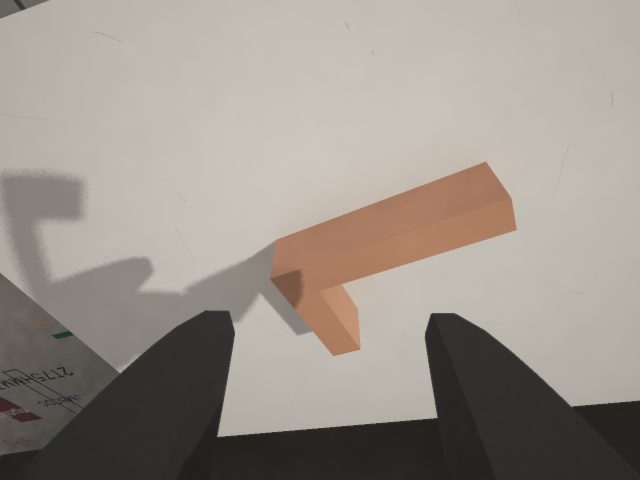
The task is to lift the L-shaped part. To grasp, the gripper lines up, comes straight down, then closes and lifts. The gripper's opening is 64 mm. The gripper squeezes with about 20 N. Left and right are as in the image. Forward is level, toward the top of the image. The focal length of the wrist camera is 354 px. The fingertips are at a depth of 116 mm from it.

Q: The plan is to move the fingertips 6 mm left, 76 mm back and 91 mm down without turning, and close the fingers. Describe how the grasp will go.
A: It's held firmly, and lifts cleanly.

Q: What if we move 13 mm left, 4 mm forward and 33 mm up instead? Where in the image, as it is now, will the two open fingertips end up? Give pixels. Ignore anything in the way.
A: (151, 417) and (405, 422)

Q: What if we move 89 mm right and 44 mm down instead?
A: (466, 239) and (622, 240)
